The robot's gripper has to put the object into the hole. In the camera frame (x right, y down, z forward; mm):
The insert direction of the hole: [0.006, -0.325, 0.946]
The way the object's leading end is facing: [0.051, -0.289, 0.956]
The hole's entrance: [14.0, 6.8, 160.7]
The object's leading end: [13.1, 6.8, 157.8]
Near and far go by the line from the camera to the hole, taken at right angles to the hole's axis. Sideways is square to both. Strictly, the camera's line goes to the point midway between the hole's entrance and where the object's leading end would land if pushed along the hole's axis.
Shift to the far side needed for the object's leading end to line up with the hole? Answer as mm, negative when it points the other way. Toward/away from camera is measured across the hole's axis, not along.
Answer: 1

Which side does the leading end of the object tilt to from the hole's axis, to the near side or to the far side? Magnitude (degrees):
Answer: far side, 3°

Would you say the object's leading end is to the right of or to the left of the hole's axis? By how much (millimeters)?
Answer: left, 1 mm

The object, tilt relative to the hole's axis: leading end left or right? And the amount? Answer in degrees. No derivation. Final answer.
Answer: right, 2°
